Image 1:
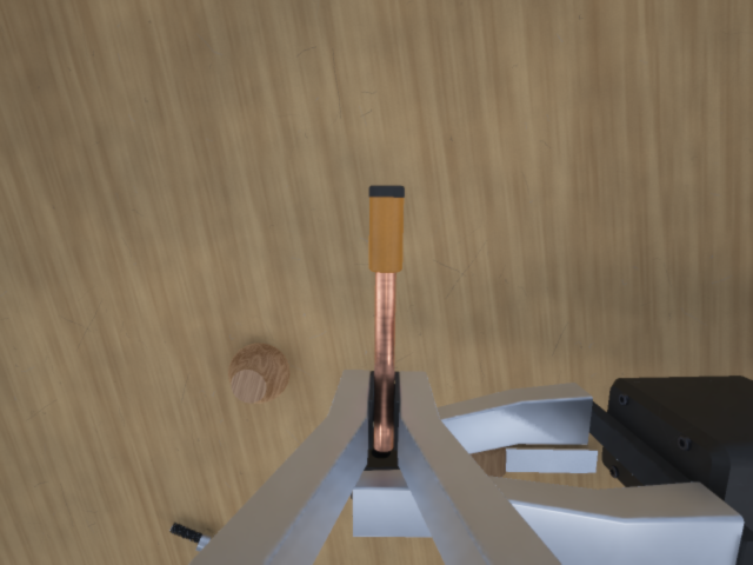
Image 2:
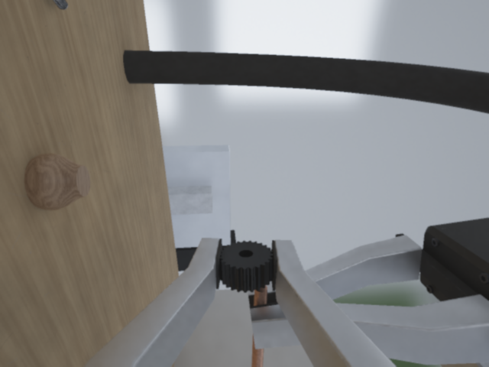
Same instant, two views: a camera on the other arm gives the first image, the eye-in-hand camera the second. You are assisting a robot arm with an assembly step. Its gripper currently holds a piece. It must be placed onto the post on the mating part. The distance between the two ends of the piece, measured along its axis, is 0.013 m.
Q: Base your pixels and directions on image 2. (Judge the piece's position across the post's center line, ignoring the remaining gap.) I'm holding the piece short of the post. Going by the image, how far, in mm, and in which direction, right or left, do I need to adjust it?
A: 7.6 mm, right

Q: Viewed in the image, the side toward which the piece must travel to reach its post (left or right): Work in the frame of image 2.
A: Right

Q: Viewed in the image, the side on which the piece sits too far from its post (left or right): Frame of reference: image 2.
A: Left

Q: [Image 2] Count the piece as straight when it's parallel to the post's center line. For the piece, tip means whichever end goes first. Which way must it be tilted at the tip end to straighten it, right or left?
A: left

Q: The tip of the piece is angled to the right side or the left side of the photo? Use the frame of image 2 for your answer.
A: It is angled to the right side.

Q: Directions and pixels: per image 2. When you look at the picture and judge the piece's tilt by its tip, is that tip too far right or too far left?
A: The tip is too far right.
